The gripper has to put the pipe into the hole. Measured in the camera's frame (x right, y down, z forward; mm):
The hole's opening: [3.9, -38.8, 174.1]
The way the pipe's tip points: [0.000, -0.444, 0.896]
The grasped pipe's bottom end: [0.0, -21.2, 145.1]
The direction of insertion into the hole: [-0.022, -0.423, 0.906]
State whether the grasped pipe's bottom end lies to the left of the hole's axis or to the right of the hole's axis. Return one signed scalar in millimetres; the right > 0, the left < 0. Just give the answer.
-4.6
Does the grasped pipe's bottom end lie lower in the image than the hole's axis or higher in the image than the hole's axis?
Lower
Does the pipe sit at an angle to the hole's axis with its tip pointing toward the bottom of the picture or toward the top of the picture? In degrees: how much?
1.4 deg up
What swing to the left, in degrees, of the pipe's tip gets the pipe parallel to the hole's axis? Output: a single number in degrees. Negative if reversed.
1.2
